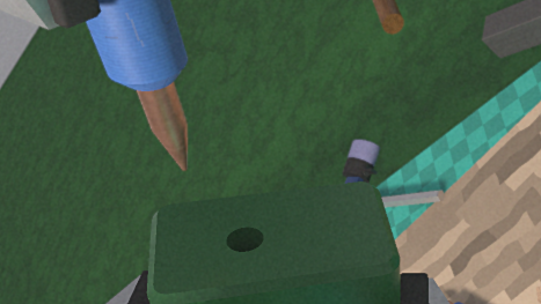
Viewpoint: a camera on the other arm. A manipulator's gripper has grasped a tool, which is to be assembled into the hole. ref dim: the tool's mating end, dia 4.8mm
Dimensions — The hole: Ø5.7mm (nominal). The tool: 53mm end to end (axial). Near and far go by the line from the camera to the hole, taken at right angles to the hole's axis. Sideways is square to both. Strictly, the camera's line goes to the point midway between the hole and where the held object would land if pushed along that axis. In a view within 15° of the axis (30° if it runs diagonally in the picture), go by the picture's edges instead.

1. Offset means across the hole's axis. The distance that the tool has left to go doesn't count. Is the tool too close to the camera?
No.

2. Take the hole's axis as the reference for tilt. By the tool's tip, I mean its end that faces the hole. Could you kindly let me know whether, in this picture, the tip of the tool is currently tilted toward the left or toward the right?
The tip is tilted toward the right.

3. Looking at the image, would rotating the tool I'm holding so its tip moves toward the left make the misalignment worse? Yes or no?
No

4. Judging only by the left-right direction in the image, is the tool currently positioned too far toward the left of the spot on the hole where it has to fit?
Yes

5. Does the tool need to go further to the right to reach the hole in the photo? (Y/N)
Y
